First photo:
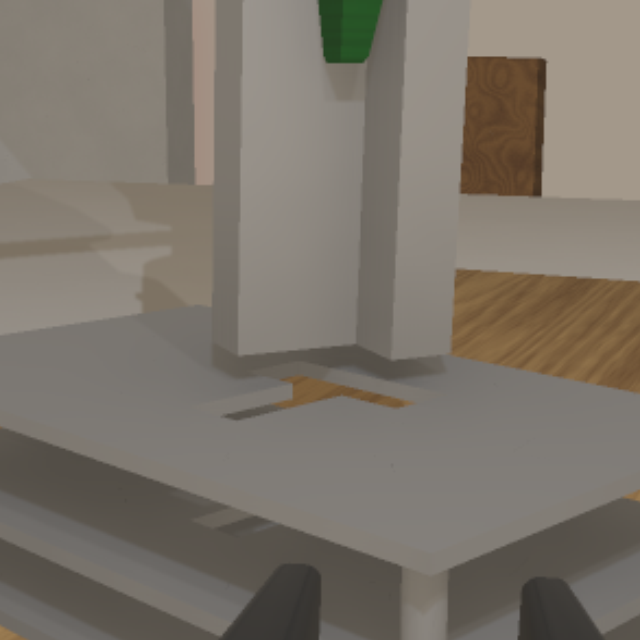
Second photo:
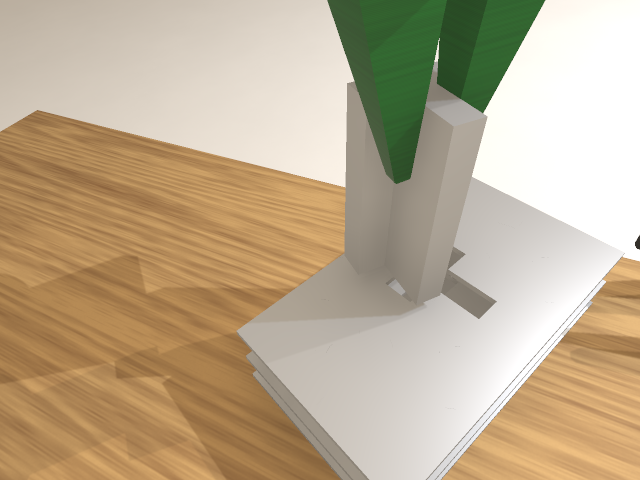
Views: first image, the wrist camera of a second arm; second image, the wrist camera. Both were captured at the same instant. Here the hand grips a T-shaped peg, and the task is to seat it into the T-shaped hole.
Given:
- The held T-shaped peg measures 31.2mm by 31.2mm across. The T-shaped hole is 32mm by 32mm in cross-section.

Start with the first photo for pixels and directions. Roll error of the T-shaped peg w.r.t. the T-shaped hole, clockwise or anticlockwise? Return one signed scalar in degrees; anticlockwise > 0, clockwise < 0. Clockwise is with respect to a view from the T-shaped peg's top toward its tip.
-16
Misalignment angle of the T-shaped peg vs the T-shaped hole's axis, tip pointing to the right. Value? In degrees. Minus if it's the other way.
-2
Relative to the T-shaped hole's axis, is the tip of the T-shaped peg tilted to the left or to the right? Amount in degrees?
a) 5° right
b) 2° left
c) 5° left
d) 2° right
b
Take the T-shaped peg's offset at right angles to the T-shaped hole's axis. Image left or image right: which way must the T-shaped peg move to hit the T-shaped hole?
Image left
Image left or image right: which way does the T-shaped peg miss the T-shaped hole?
Image right
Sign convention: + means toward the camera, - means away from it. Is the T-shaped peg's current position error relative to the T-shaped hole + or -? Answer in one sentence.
The error is -.
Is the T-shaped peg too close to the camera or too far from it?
Too far
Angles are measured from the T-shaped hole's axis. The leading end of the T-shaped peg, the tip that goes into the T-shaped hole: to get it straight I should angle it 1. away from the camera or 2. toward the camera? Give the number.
2
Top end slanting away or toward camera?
toward
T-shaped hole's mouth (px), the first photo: (295,394)
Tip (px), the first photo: (314,339)
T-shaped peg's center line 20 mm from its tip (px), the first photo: (318,215)
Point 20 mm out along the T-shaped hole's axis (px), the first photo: (295,260)
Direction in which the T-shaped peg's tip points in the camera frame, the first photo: [-0.05, 0.97, 0.25]
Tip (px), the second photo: (402,269)
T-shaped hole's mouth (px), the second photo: (449,283)
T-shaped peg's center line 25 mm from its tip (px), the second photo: (411,216)
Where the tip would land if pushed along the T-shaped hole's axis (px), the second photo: (402,277)
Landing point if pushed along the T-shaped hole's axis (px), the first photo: (314,369)
